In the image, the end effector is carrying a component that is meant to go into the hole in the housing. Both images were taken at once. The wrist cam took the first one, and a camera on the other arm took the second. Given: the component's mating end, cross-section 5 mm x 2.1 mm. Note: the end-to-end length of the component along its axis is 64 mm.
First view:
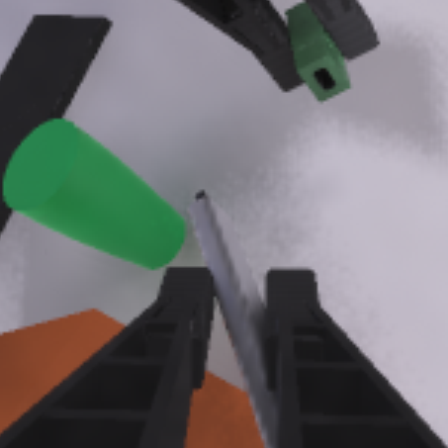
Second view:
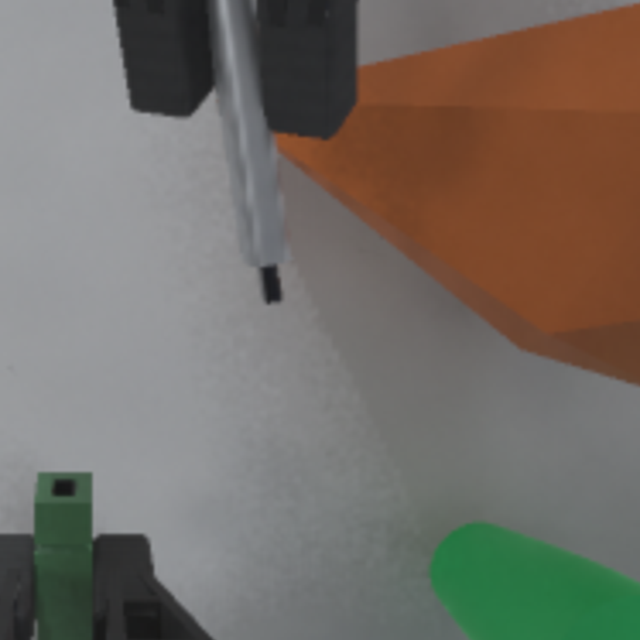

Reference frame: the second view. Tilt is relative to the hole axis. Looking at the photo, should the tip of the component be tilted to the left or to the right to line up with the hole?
To the left.

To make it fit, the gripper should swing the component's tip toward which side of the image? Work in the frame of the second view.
Left

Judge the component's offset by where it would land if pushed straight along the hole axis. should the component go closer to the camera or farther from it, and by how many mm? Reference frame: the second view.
farther from the camera, 7.6 mm

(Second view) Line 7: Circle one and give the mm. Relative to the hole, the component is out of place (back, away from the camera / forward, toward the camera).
Forward, toward the camera, 7.6 mm

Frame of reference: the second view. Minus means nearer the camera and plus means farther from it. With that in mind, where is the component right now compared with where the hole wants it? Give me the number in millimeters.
-7.6 mm

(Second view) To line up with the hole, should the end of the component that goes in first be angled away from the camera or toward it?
away

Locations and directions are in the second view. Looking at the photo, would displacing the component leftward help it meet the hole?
Yes

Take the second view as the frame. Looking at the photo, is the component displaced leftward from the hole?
No
